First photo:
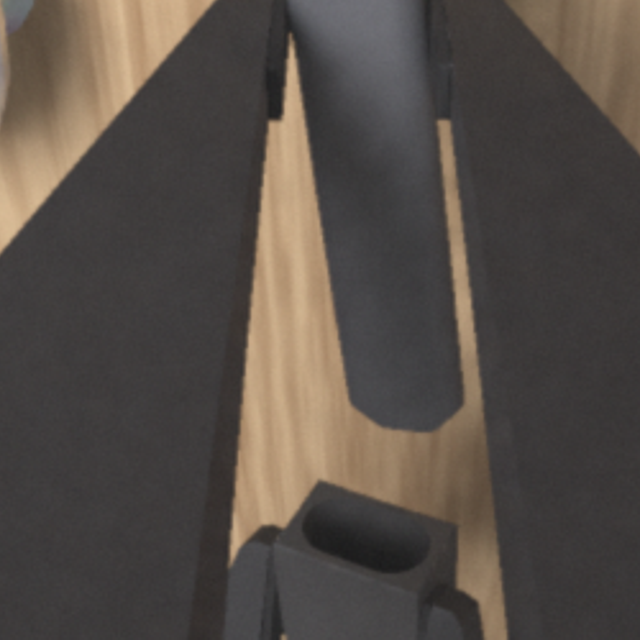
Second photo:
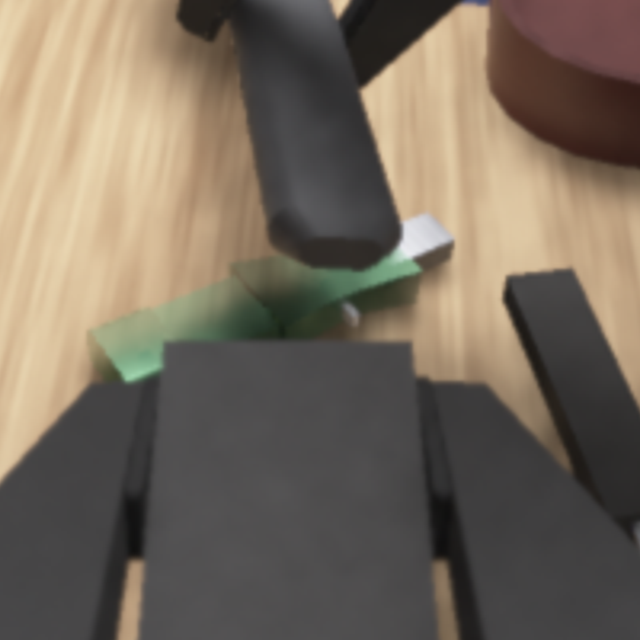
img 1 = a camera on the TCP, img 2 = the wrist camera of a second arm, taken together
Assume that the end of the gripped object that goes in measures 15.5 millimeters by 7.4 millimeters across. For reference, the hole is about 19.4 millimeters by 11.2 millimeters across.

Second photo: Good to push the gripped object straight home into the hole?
No. Swing the gripped object's back end 7° right and 2° toward the camera, pivoting on its leading end. Turn it 9° clockwise, as seen from its back end. Shift the gripped object 6 mm left and 3 mm toward the camera. Then guide it straight in.
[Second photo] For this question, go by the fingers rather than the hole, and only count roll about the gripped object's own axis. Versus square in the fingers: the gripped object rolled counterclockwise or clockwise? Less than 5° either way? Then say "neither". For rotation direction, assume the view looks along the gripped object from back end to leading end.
Clockwise
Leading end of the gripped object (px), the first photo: (409, 420)
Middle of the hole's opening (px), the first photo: (365, 534)
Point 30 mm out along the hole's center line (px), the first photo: (359, 396)
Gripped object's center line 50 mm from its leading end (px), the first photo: (366, 86)
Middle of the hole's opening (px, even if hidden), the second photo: (287, 396)
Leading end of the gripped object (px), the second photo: (341, 254)
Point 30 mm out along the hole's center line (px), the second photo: (287, 209)
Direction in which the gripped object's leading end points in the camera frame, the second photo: [0.11, 0.60, -0.79]
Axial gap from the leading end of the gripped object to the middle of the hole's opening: 25 mm
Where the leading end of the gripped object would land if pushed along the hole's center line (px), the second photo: (348, 415)
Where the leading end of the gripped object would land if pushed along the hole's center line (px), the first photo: (410, 534)
